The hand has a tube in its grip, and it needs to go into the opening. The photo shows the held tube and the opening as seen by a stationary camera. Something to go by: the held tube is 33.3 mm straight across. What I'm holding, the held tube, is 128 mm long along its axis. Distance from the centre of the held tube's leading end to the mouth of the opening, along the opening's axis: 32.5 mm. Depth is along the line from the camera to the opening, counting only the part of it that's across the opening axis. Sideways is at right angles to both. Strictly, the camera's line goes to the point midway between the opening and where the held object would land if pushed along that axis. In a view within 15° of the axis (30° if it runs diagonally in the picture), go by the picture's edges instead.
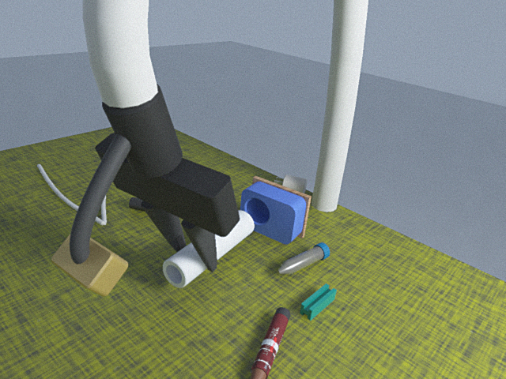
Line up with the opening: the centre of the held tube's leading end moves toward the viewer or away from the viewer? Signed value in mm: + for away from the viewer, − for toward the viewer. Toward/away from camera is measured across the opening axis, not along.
-1

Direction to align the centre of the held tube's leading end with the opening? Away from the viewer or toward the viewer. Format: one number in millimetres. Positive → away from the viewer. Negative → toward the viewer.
-1
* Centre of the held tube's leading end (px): (243, 222)
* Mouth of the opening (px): (256, 211)
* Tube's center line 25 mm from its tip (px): (231, 230)
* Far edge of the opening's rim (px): (249, 217)
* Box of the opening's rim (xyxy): [245, 199, 268, 223]
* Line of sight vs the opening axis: 42 degrees
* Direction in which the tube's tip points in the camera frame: [0.54, -0.36, 0.76]
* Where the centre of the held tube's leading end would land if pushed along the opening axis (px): (256, 212)
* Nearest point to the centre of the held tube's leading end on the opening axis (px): (243, 221)
